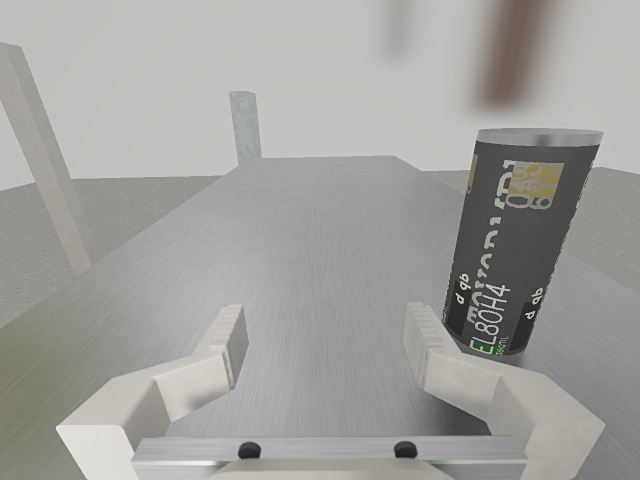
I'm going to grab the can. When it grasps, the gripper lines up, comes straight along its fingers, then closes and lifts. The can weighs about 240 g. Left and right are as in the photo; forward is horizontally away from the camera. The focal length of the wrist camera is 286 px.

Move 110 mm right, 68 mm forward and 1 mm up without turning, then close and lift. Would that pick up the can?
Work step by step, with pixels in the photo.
Open fingertips: [449, 245] and [554, 244]
Their height above the table: 68 mm
Way in: clear.
The fingers overlap it by 27 mm from their tips.
Width at the pads: 52 mm
Once gripped, the pads press on it head-on.
Weight: about 240 g
Center of mass: [503, 246]
The pads can hold that.
Answer: Yes

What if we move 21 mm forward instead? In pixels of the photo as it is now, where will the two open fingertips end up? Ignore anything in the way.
[256, 294] and [392, 293]

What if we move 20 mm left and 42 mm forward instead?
[228, 272] and [346, 271]

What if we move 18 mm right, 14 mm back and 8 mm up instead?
[285, 331] and [469, 329]

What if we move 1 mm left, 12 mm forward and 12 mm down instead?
[254, 328] and [393, 326]
